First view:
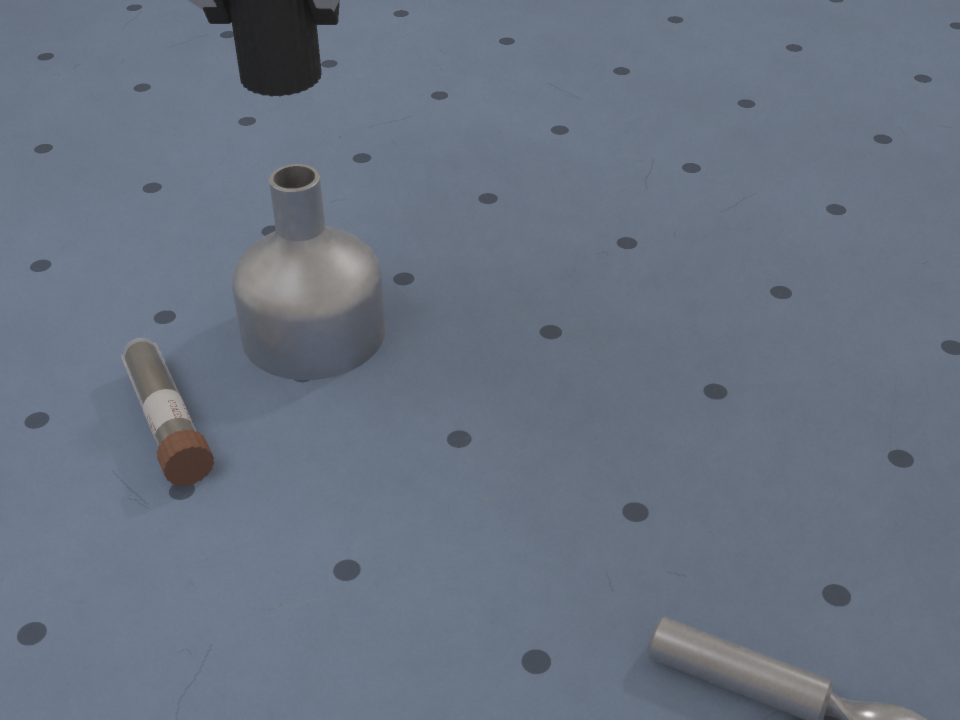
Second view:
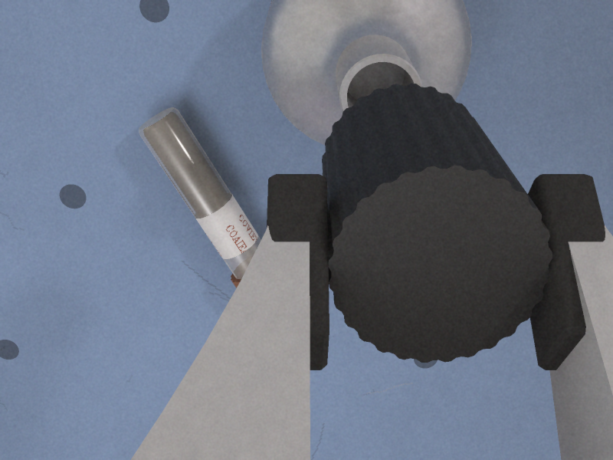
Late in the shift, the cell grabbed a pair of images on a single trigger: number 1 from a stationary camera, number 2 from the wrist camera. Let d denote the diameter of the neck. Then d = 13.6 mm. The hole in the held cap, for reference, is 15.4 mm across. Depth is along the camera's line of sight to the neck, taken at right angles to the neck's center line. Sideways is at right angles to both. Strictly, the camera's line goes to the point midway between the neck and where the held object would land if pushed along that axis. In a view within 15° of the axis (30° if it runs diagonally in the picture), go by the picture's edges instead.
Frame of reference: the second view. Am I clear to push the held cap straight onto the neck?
Yes. It's lined up and straight, so push it straight on.
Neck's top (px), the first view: [294, 177]
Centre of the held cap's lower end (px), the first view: [281, 76]
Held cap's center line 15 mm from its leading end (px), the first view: [274, 20]
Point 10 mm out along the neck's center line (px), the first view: [290, 144]
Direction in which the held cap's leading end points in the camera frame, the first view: [0.01, 0.75, 0.66]
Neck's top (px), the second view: [381, 96]
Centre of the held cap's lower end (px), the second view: [403, 163]
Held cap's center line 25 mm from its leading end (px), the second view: [434, 255]
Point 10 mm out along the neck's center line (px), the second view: [387, 114]
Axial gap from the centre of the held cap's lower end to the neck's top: 30.1 mm
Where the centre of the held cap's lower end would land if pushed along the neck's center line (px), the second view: [381, 99]
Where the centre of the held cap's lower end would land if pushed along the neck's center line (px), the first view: [293, 178]
